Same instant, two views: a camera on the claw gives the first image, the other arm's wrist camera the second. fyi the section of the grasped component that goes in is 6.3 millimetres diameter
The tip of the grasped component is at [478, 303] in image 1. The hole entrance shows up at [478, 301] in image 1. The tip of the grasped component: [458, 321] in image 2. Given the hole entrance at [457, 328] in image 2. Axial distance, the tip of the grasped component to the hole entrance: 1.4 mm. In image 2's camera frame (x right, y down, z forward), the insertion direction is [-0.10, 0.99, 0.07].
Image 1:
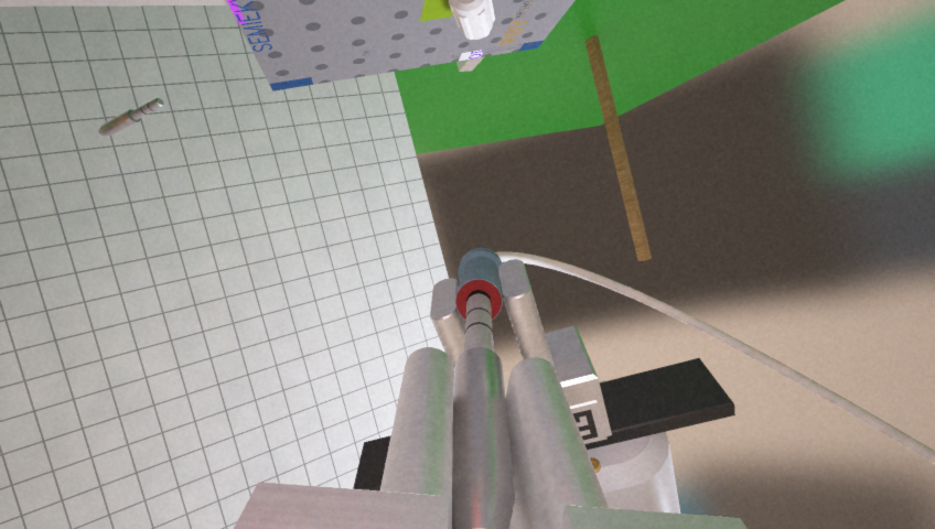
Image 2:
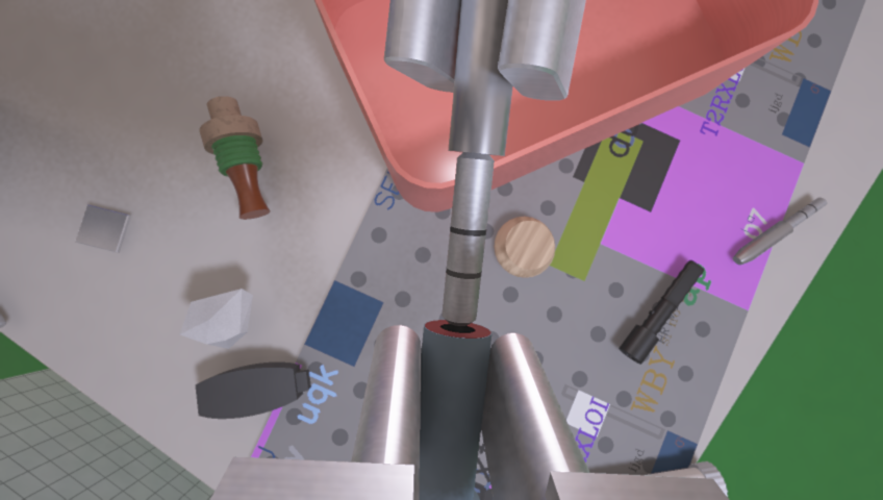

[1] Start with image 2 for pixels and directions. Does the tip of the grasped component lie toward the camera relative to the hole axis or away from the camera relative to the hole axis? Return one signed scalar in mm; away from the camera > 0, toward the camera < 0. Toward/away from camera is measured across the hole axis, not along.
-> 0.0
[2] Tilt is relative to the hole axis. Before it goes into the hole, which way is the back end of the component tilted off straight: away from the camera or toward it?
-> The back end is tilted 8° toward the camera.
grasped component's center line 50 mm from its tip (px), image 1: [479, 439]
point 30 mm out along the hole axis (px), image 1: [475, 345]
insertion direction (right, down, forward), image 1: [0.05, -0.21, 0.98]
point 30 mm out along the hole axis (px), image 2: [475, 163]
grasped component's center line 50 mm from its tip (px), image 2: [489, 23]
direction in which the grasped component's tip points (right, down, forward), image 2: [-0.09, 0.97, 0.21]
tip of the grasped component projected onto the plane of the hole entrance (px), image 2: [457, 328]
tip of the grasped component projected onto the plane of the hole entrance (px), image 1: [478, 301]
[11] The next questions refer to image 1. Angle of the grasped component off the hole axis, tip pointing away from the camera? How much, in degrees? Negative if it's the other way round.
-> -8
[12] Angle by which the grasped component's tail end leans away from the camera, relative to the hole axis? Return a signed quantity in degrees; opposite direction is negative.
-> +8
